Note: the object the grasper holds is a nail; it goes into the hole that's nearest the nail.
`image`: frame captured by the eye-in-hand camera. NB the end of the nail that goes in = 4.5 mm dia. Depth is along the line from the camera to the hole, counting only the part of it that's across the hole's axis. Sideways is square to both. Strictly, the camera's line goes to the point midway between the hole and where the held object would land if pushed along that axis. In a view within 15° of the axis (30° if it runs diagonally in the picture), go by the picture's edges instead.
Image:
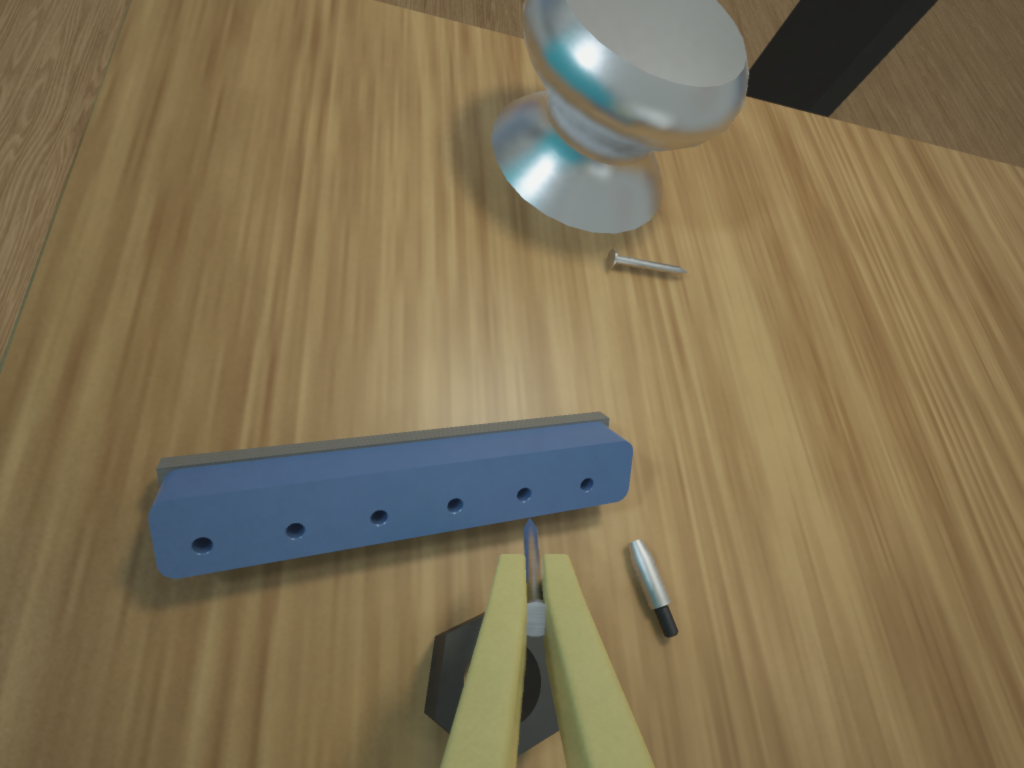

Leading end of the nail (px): [529, 519]
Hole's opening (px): [524, 495]
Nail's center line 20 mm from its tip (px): [532, 557]
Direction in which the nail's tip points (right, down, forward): [0.00, -0.30, 0.96]
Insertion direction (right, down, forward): [-0.36, -0.30, 0.88]
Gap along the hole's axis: 19.6 mm
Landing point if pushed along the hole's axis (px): [507, 489]
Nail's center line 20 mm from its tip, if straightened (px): [557, 556]
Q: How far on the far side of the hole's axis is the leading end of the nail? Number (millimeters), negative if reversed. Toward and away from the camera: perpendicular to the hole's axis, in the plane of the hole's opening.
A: -6.1
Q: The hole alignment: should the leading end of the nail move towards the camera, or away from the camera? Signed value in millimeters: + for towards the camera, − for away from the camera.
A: -6.1
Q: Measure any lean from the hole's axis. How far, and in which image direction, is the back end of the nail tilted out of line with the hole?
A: 17° to the left
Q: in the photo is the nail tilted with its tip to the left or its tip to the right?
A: right
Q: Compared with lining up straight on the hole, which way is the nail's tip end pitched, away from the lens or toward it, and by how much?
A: Away from the lens, 13°
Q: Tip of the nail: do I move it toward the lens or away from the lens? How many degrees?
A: Toward the lens, 13°
